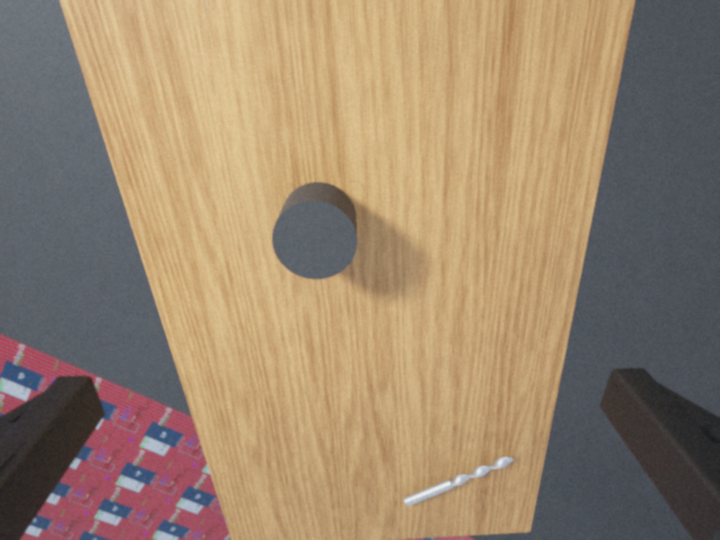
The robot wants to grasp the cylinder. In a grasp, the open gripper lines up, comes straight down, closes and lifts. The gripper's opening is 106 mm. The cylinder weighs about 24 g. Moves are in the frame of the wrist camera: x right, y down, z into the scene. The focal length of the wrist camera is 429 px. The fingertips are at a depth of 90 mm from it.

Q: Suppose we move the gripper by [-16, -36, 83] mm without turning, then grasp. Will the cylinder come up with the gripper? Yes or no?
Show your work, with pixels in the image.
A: Open fingertips: [185, 244] and [448, 241]
Their height above the table: 30 mm
Way in: clear.
Between the pads: nothing. They close 2 mm short of it.
Answer: No

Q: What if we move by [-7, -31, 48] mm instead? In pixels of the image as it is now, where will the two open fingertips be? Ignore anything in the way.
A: [169, 254] and [499, 251]

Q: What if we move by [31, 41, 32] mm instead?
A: [276, 505] and [646, 499]

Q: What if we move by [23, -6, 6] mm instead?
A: [220, 358] and [691, 352]

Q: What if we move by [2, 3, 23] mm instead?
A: [159, 380] and [560, 374]

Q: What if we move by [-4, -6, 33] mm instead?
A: [155, 341] and [525, 336]
